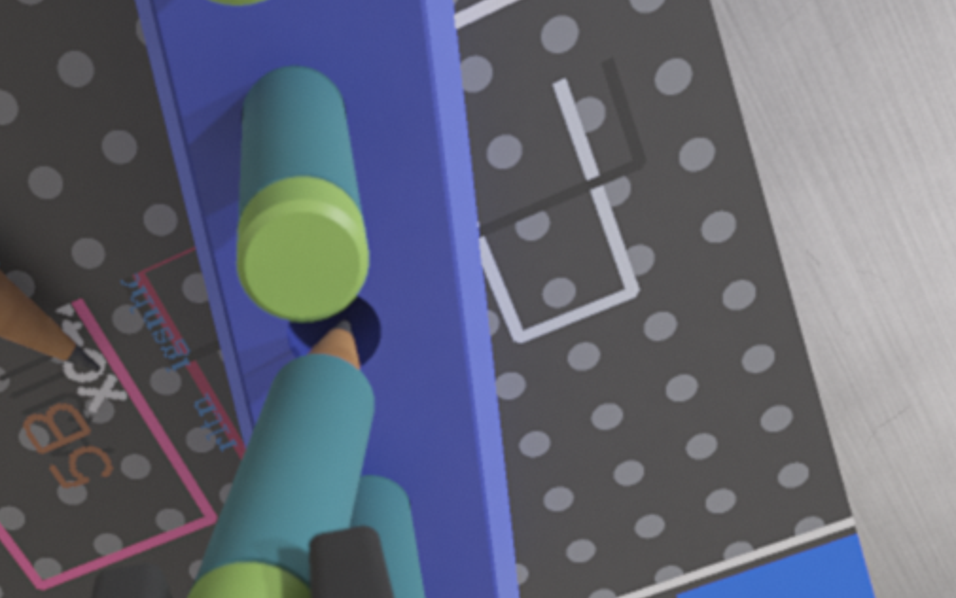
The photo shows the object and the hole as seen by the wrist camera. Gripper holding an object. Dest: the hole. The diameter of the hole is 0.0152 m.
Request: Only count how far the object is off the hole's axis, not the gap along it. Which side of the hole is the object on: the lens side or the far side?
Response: the lens side
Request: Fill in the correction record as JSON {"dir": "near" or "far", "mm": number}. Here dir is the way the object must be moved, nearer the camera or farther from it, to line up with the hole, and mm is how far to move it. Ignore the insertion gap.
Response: {"dir": "far", "mm": 2}
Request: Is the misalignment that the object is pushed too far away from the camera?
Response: No
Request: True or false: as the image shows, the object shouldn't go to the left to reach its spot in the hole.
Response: False
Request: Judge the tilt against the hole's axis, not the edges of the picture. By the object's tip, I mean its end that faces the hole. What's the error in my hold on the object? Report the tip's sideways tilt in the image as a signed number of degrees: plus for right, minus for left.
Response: 9°
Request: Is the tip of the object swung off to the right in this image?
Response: Yes.
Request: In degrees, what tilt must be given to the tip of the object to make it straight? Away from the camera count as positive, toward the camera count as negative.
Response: -6°
